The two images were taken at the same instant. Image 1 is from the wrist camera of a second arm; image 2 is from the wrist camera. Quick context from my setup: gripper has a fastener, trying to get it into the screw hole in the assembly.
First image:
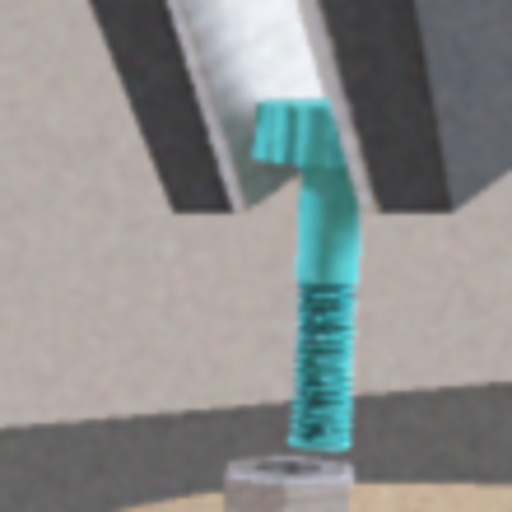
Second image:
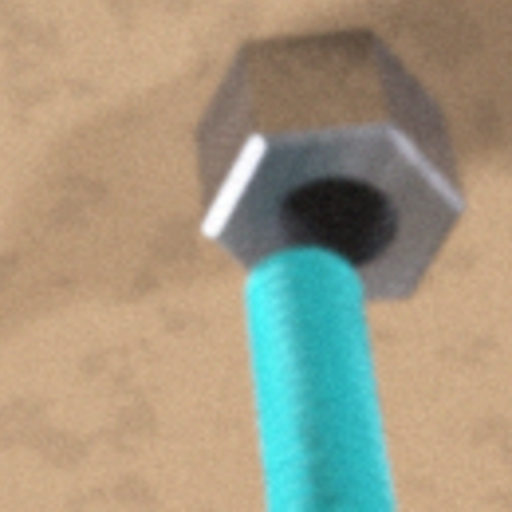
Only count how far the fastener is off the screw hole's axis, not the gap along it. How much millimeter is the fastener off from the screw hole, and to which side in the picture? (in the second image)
2.2 mm to the left
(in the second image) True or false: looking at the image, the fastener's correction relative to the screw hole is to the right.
True
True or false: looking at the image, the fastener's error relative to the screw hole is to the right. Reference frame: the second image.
False
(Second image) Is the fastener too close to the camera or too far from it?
Too far
